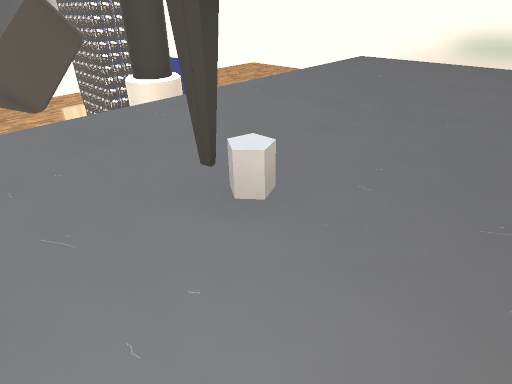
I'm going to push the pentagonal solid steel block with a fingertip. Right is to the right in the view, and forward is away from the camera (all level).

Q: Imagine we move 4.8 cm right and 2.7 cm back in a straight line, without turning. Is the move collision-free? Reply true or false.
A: true
